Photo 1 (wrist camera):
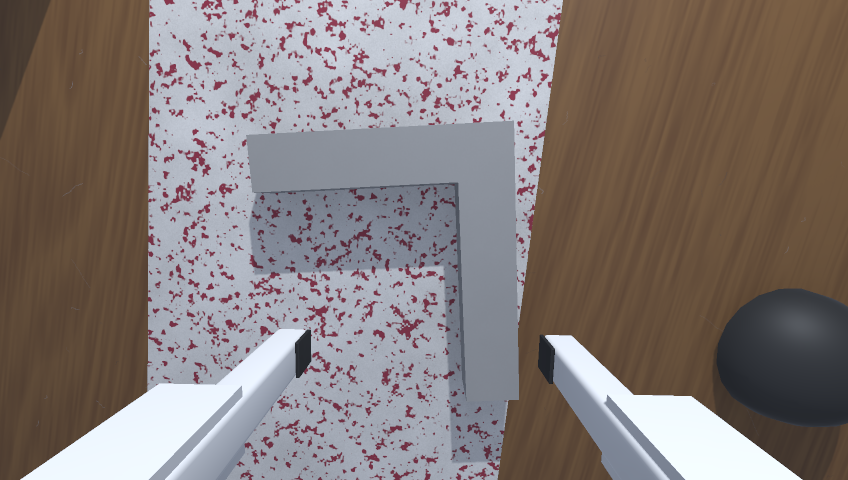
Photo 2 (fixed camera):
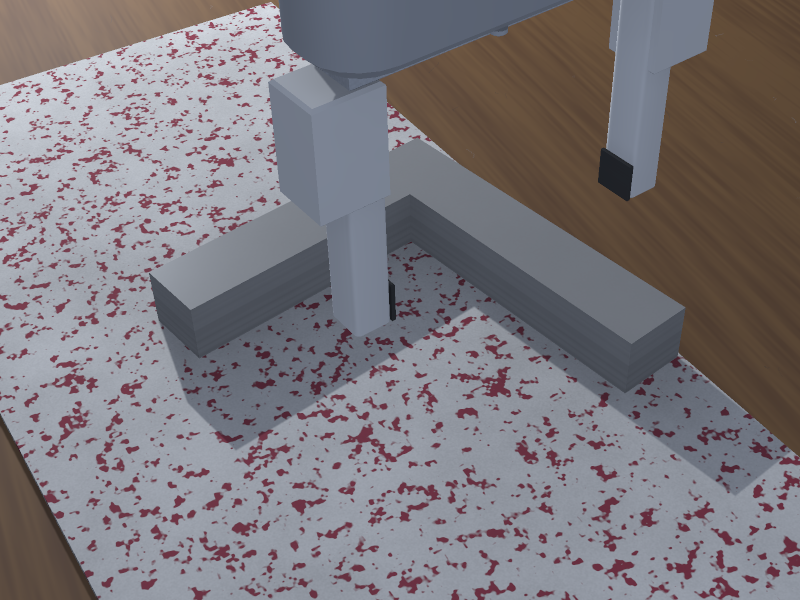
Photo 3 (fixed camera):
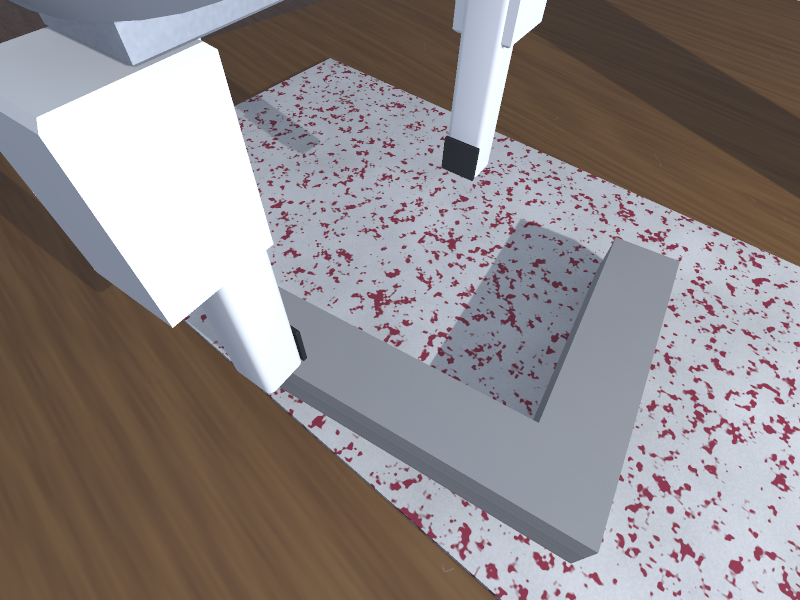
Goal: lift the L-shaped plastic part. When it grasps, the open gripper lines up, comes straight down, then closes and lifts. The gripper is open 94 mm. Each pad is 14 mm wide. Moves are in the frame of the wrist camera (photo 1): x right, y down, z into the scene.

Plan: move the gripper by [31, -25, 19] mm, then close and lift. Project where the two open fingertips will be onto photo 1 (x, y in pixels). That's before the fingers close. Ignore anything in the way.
[391, 279] and [593, 284]

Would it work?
No

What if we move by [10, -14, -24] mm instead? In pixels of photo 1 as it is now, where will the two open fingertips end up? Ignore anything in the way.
[318, 326] and [590, 332]
